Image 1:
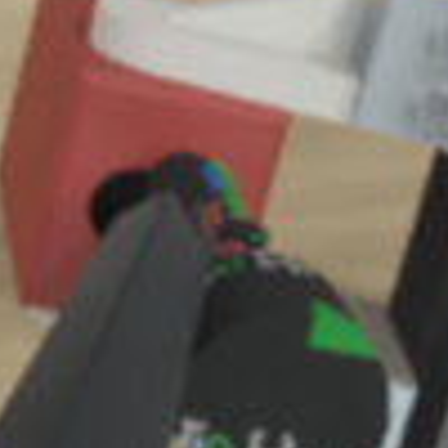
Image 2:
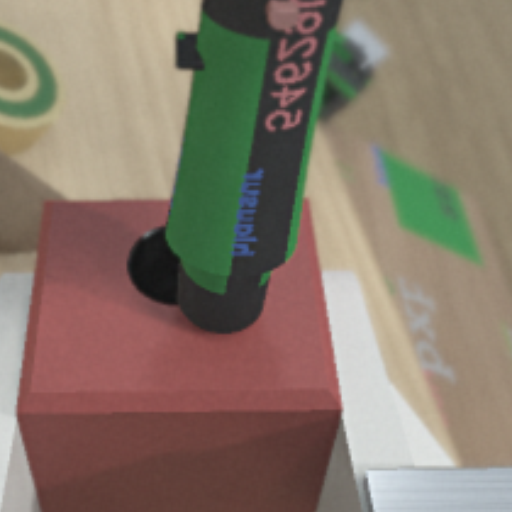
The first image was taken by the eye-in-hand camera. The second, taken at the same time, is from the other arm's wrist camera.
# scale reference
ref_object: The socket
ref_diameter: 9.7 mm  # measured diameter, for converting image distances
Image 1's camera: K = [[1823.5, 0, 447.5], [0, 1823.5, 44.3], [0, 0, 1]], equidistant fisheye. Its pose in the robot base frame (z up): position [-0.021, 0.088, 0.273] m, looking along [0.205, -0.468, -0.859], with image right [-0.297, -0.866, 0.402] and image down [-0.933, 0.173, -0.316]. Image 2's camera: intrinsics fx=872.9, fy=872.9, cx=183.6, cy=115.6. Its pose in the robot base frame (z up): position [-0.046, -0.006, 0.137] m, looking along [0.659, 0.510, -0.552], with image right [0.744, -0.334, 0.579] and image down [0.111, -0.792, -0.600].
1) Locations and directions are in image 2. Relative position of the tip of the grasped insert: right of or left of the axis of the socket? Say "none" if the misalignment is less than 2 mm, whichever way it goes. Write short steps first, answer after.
Tip at (219, 299), socket at (177, 263)
Gap along the axis ≈ 0.6 mm
Pushed straight in, it lands at (219, 302)
Its miss has a component of 42.9 px right
Scale that way ≈ 10.1 px/mm
Offset = 42.9 / 10.1 = 4.2 mm
Answer: Right

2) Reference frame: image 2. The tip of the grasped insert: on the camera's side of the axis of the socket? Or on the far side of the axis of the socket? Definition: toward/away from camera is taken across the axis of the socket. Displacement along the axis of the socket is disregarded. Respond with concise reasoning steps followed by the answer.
Image 2: tip at (219, 299), socket at (177, 263)
Image 1: tip at (183, 187), socket at (132, 210)
Let g be the gap along the axis, d the offset away from image 2's camera, and s the offset to the right in image 2
s ≈ 4.2 mm
In image 2 it looks -3.4 mm out along the axis: 0.6 g + 0.8 d - 0.03 s = -3.4
In image 1 it looks -0.5 mm out along the axis: 0.38 g - 0.54 d - 0.75 s = -0.5
Solving: g = 0.6 mm, d = -4.5 mm
Answer: Camera's side

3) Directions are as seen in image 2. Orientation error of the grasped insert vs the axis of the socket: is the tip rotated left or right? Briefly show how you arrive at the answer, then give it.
Tip at (219, 299)
30 mm back along its center line: (264, 44)
If it were straight, that would be at (233, 59)
The difference has a component of 31.1 px right
At about 13.55 px/mm, that's 31.1 / 13.55 = 2.3 mm
Its back end leans asin(2.3 / 30) = 4° that way, so its tip points left
Answer: Left

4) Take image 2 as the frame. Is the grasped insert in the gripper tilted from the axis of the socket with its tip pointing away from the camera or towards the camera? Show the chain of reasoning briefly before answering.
Tip at (219, 299)
30 mm back along its center line: (264, 44)
If it were straight, that would be at (233, 59)
The difference has a component of 18.2 px away from the camera
At about 8.56 px/mm, that's 18.2 / 8.56 = 2.1 mm
Its back end leans asin(2.1 / 30) = 4° that way, so its tip points towards the camera
Answer: Towards

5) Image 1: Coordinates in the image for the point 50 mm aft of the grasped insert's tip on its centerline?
(249, 336)

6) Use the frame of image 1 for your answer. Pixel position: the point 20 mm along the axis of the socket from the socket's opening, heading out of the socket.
(158, 279)

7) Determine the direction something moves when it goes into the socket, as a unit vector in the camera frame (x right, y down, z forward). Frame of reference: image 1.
[-0.29, -0.27, 0.92]

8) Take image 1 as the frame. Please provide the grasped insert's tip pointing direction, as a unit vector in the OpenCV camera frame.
[-0.25, -0.18, 0.95]

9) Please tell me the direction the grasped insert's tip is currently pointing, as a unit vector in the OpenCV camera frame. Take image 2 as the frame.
[-0.08, 0.77, 0.63]

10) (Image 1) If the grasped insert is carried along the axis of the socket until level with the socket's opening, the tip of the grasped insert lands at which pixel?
(182, 185)

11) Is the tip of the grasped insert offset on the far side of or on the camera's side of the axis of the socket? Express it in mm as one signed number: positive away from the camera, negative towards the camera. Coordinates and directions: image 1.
-0.5
